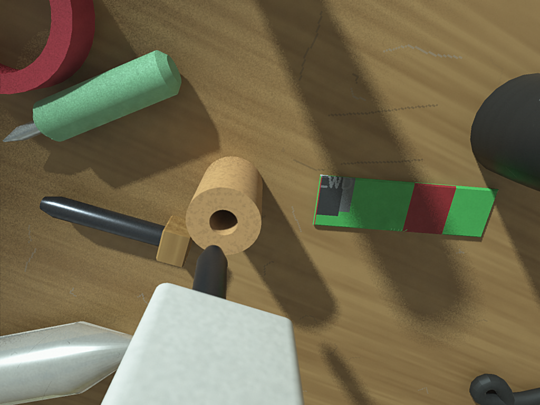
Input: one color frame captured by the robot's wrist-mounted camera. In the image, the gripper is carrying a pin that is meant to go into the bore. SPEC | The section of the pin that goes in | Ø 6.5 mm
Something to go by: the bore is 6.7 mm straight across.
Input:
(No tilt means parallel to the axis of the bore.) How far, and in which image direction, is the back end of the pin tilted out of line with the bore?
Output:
5° to the right
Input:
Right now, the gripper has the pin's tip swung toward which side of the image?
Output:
Left
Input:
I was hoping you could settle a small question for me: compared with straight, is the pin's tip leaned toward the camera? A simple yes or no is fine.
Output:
Yes
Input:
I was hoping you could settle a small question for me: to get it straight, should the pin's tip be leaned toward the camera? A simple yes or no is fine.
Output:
No
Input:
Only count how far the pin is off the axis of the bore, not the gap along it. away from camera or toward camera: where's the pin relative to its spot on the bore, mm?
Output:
away from camera, 4 mm
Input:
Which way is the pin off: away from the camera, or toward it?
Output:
away
